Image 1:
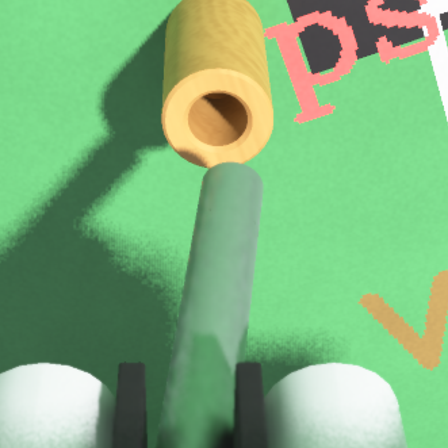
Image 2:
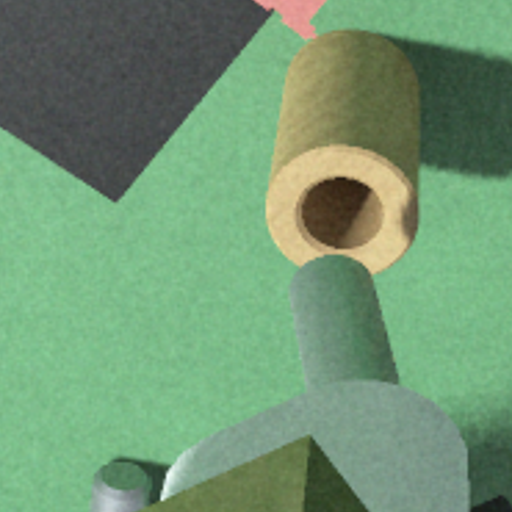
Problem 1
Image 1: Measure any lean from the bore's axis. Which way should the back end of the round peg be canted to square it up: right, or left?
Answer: It should be canted right.
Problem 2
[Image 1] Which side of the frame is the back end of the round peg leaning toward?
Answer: Left
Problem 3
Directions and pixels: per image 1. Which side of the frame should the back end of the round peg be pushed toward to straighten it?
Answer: Right
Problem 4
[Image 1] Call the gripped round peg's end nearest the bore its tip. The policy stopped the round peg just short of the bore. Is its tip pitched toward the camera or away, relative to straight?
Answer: Its tip is pitched toward the camera.
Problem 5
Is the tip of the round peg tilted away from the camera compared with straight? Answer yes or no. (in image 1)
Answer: no
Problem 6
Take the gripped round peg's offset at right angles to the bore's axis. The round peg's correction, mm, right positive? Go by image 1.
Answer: -1.3 mm
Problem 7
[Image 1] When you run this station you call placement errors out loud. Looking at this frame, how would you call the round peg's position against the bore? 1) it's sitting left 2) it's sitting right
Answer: 2
